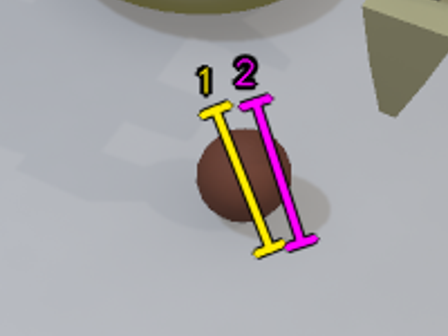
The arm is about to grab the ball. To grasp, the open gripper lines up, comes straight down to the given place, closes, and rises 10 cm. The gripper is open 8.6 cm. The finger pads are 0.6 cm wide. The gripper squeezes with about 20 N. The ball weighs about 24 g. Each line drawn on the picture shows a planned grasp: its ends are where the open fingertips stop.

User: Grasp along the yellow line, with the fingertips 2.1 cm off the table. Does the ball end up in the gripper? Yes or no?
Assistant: Yes
